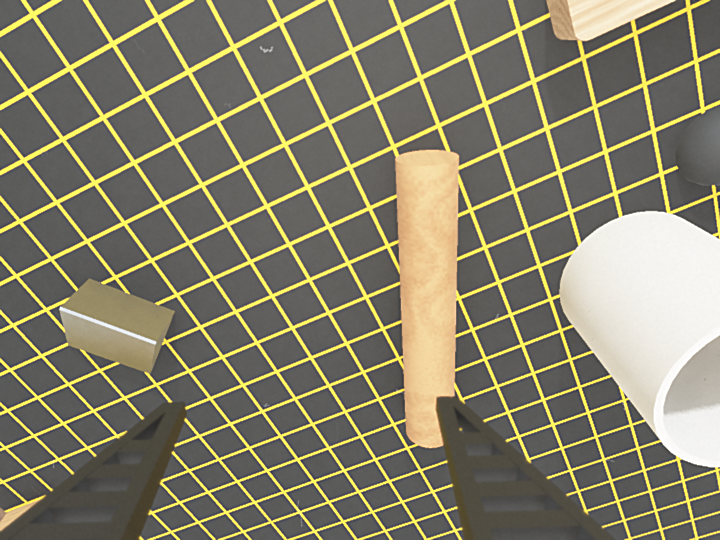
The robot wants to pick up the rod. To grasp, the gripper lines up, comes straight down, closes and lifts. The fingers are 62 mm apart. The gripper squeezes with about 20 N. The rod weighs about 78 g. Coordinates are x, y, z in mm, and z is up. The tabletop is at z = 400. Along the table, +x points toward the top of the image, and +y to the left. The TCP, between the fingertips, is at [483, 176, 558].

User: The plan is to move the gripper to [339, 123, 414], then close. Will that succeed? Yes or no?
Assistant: Yes

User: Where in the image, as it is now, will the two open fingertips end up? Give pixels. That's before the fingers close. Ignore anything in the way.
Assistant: [370, 422] and [466, 420]
